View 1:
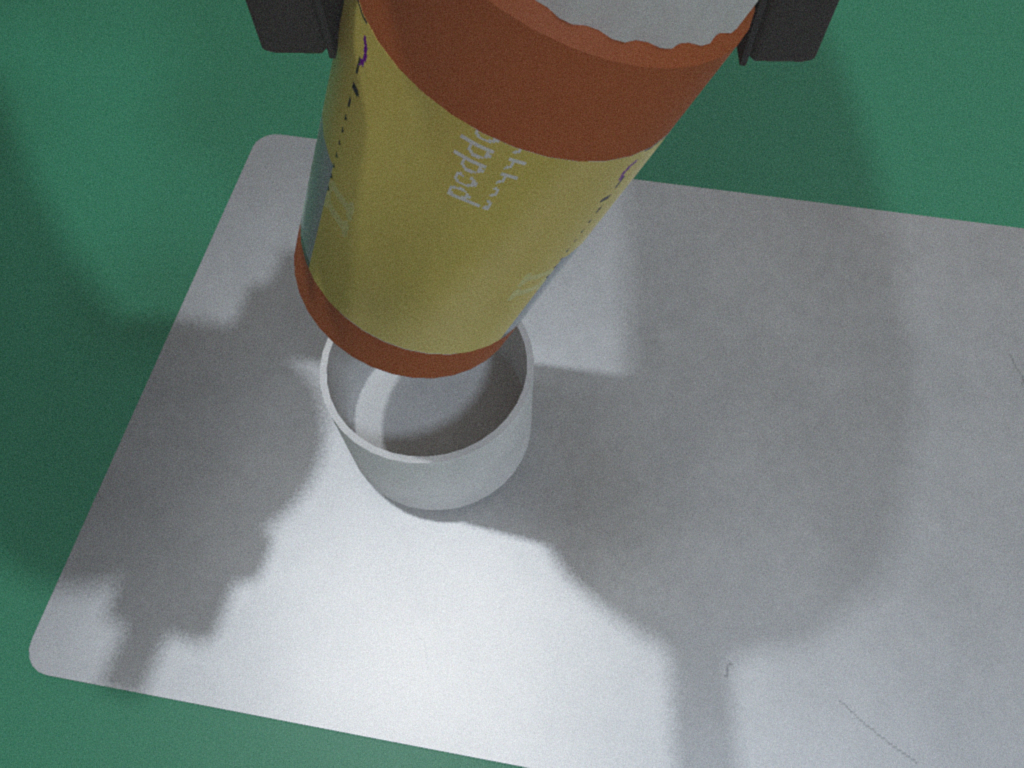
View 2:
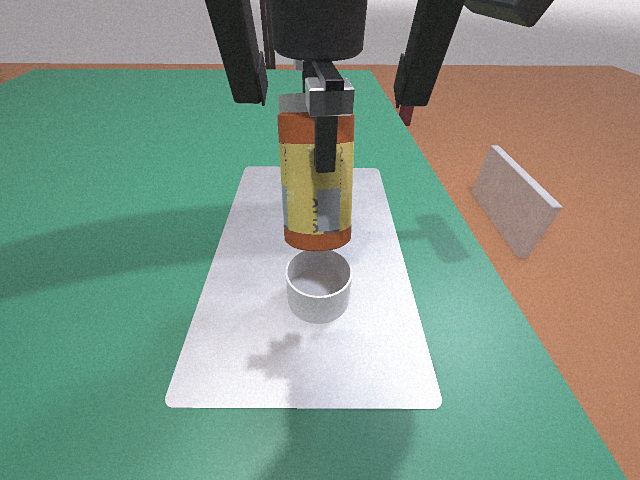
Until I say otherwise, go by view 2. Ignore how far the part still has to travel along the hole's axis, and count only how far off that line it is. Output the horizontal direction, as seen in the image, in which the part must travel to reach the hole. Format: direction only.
right
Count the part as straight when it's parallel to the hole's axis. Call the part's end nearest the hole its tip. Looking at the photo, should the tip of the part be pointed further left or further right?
It should be pointed further left.
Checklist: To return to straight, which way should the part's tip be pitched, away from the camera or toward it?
The tip should be pitched 21° away from the camera.
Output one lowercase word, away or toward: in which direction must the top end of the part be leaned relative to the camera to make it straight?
toward
